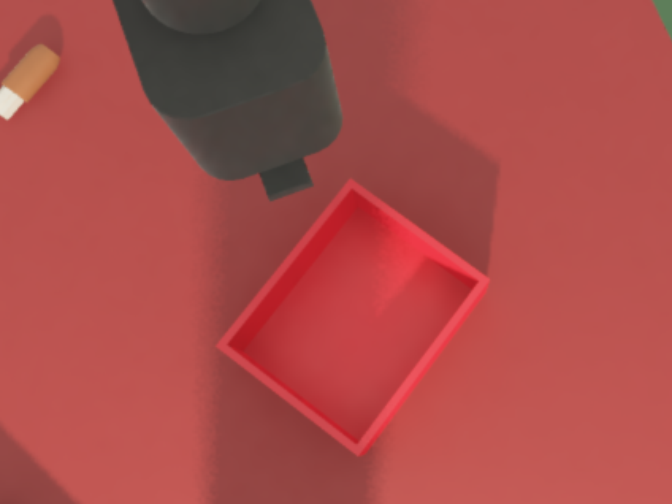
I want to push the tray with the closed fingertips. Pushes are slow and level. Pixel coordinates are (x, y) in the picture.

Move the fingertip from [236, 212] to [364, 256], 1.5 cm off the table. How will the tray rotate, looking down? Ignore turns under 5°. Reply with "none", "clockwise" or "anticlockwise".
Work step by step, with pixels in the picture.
In the picture, it goes mostly right.
The center of mass is at [358, 319].
The push's line passes above the center of mass.
Pushing right, above the center of mass, turns it clockwise.
Answer: clockwise
